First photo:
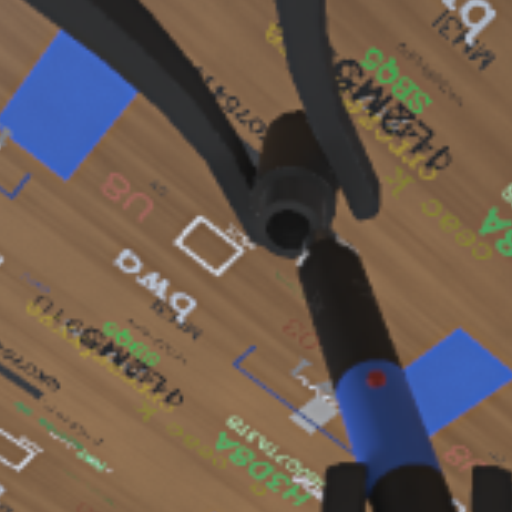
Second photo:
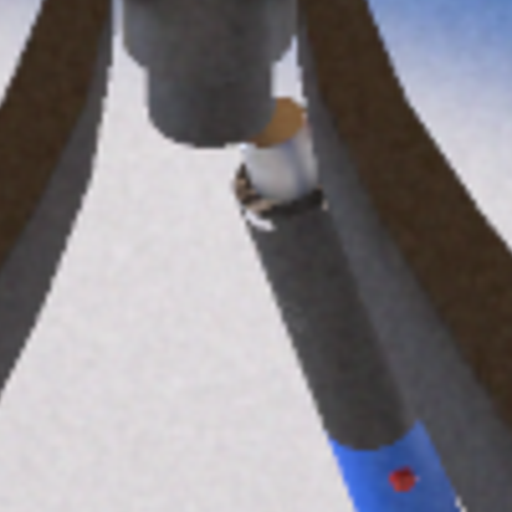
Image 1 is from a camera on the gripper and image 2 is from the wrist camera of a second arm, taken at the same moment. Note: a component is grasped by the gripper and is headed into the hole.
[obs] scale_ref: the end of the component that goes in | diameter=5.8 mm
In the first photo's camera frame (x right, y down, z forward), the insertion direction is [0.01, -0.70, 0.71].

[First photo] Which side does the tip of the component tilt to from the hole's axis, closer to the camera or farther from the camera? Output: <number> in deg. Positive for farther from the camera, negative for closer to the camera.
3
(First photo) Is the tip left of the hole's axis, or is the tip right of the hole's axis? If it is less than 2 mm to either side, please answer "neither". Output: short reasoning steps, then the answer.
Tip at (321, 245), hole at (289, 230)
Gap along the axis ≈ 3.0 mm
Pushed straight in, it lands at (323, 233)
Its miss has a component of 33.9 px right
Scale that way ≈ 7.06 px/mm
Offset = 33.9 / 7.06 = 4.8 mm
=> Right
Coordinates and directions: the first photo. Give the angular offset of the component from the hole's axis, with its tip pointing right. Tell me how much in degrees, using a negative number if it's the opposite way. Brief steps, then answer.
Tip at (321, 245)
50 mm back along its center line: (401, 473)
If it were straight, that would be at (290, 484)
The difference has a component of 107.2 px right
At about 8.78 px/mm, that's 107.2 / 8.78 = 12.2 mm
Its rear end leans asin(12.2 / 50) = 14° that way, so its tip points left
=> -14
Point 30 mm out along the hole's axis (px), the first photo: (268, 357)
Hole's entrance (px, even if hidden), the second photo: (211, 108)
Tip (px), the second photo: (270, 121)
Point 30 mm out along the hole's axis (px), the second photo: (223, 399)
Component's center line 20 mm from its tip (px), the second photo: (332, 297)
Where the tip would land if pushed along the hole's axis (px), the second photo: (269, 90)
